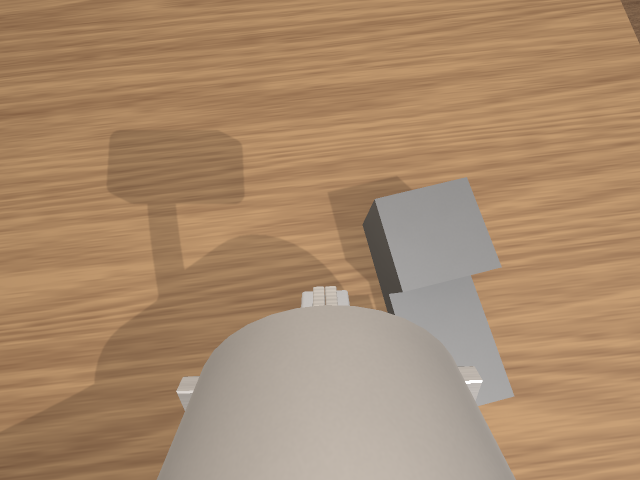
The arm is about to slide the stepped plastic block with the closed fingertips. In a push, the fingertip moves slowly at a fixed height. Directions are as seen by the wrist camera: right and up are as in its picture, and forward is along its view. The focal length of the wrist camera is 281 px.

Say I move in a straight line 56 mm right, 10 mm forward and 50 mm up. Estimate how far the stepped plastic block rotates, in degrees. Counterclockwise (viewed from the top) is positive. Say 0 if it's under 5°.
-46

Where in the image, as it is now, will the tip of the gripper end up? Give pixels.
(432, 197)
